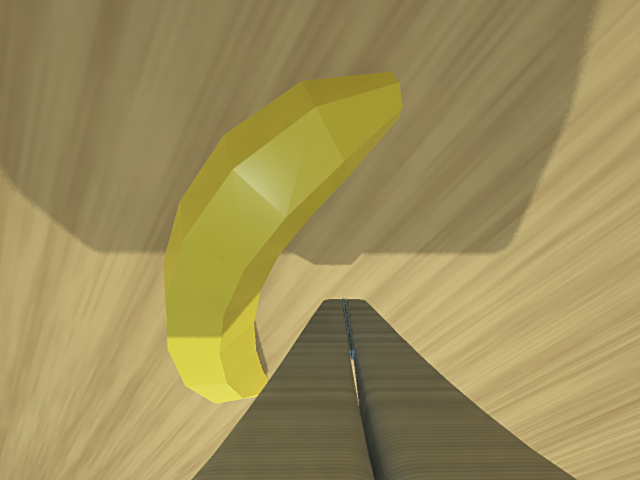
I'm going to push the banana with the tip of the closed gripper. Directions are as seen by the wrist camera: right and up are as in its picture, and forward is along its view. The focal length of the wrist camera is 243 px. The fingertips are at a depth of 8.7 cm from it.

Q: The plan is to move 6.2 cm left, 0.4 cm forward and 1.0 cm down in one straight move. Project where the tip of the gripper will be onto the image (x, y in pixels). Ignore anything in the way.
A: [178, 324]

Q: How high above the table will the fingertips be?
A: 1.5 cm

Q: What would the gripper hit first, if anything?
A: The banana

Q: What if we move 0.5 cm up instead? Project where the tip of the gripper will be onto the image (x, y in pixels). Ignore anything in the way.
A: [344, 288]

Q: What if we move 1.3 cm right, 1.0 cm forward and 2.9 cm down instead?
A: [374, 367]

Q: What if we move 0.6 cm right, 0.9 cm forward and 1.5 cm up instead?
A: [358, 257]

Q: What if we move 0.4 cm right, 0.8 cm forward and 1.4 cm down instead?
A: [351, 331]

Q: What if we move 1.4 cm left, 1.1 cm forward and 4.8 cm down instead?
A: [306, 415]

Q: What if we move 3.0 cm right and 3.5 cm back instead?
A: [502, 345]
